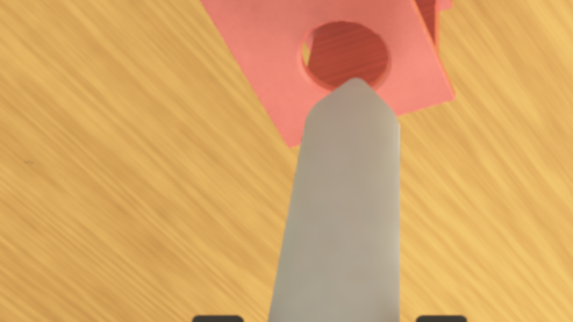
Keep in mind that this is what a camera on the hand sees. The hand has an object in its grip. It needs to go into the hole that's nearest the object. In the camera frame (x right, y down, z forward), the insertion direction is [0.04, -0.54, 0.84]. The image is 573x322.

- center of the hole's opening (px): [344, 60]
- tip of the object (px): [356, 87]
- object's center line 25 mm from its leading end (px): [350, 150]
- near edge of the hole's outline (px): [349, 23]
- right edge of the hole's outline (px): [387, 67]
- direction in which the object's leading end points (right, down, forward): [0.00, -0.46, 0.89]
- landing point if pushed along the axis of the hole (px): [359, 66]
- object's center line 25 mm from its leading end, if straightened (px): [346, 159]
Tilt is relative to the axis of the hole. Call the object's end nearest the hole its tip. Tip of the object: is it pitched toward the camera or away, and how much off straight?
Away, 5.5°
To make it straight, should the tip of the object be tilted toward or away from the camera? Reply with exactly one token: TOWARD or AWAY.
TOWARD
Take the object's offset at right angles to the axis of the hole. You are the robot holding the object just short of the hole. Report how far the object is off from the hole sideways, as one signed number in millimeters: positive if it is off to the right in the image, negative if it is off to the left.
+4 mm
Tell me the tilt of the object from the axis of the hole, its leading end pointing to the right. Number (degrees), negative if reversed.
-1.2
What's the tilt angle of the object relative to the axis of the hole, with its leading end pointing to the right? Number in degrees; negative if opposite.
-1.2
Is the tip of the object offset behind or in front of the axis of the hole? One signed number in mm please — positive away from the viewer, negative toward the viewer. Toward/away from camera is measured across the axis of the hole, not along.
+1
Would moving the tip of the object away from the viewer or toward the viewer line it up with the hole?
toward
